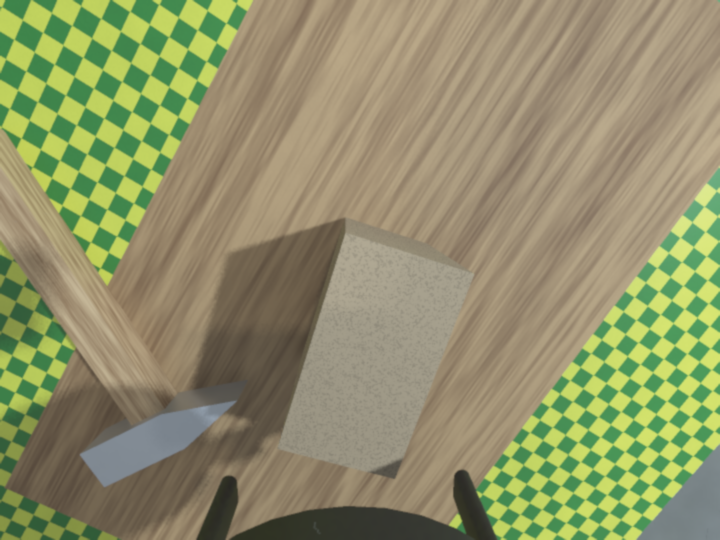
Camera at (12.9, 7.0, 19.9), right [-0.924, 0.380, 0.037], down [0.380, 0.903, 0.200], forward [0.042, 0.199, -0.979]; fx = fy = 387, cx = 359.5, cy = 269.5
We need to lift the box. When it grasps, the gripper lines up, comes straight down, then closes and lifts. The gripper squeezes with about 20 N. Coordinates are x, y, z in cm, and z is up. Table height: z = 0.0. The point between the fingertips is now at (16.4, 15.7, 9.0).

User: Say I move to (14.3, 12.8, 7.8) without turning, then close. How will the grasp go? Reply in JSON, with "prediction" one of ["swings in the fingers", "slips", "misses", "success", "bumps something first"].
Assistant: {"prediction": "misses"}

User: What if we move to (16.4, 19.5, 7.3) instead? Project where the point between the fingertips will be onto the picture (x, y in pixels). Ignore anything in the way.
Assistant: (384, 531)

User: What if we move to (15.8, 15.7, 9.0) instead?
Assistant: (364, 479)
